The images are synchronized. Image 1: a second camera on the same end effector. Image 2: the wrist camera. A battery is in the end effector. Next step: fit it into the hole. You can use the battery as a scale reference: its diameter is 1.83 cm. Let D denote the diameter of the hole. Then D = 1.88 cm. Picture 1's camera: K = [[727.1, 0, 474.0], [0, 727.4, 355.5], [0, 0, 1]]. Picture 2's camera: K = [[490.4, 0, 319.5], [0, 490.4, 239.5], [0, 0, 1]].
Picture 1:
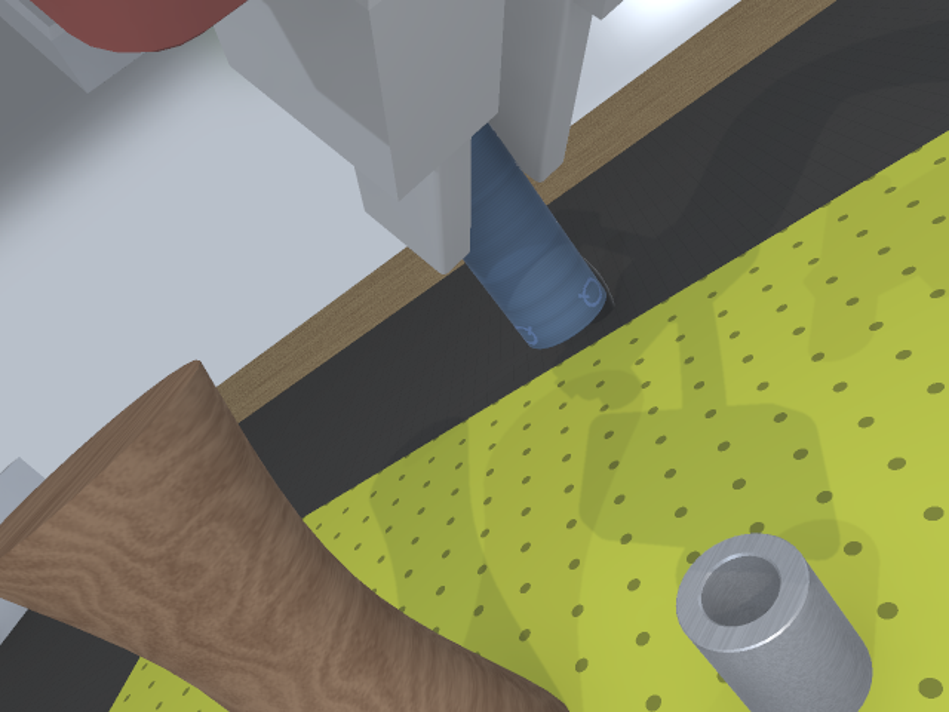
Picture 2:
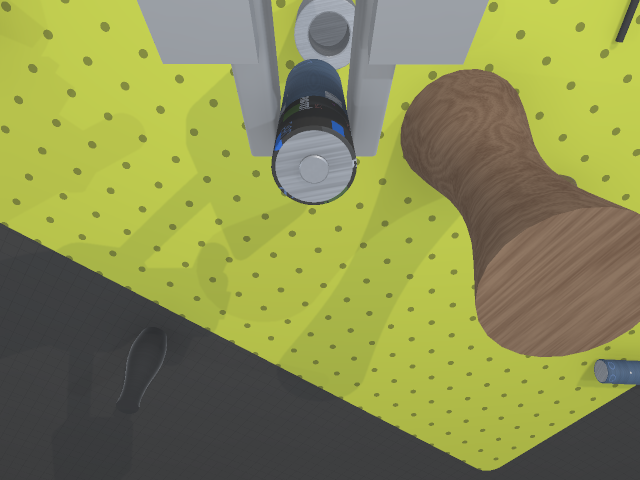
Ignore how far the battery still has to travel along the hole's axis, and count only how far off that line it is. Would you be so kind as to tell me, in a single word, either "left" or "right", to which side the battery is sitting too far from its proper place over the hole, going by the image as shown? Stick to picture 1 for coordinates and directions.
right

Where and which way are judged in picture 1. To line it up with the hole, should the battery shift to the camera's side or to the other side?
the camera's side

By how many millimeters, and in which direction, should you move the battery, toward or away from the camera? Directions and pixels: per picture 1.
5 mm toward the camera

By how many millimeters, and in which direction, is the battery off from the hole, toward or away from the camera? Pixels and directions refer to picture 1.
5 mm away from the camera
